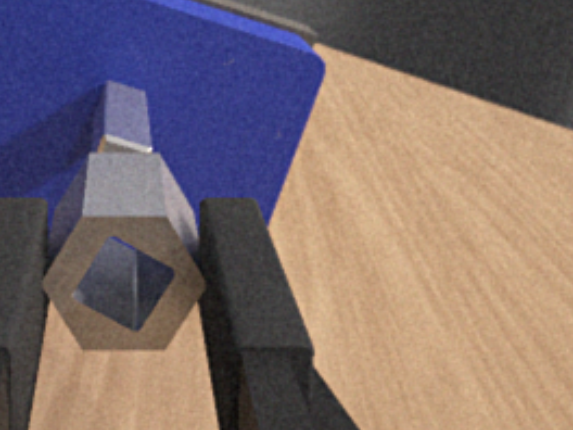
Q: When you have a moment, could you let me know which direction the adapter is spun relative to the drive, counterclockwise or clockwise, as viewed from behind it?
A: Clockwise
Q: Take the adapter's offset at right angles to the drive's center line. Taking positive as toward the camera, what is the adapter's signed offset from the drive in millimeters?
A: +2.0 mm
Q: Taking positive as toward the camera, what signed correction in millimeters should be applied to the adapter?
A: -2.0 mm
